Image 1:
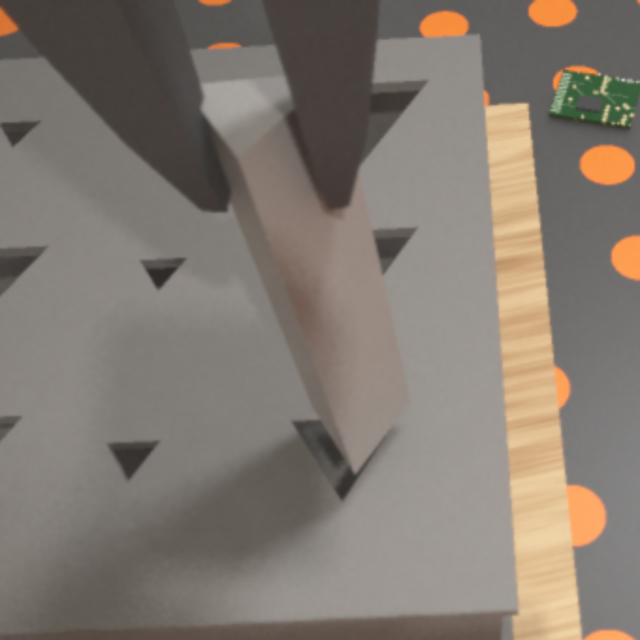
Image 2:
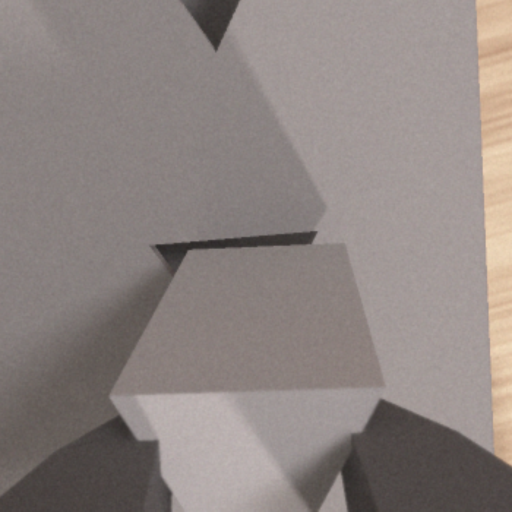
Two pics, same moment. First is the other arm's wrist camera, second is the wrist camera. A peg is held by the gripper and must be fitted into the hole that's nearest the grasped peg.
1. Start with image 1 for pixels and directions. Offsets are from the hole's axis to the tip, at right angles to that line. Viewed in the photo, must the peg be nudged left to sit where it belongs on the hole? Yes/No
Yes

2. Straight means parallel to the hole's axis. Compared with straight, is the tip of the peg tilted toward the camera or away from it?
The tip is tilted 8° toward the camera.

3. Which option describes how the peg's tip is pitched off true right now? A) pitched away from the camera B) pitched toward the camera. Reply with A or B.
B

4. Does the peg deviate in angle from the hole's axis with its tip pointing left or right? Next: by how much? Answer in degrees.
Right, 1°

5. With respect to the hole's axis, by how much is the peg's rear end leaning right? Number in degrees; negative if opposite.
-1

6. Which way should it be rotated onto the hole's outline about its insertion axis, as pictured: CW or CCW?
CCW

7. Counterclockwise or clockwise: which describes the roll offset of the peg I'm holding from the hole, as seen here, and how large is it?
Clockwise, 2°.
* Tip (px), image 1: (359, 427)
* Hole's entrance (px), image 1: (344, 445)
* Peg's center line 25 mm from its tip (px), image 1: (333, 349)
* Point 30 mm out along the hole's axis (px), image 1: (317, 369)
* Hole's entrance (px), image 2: (237, 284)
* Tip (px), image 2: (268, 290)
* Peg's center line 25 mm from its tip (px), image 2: (264, 330)
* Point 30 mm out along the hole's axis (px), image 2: (240, 356)
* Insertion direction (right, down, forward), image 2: [0.02, -0.22, 0.98]
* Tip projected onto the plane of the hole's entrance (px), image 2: (267, 277)
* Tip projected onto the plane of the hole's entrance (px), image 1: (363, 441)

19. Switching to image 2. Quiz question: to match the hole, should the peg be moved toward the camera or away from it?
Away from it

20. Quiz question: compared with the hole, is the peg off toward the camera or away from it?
Toward it
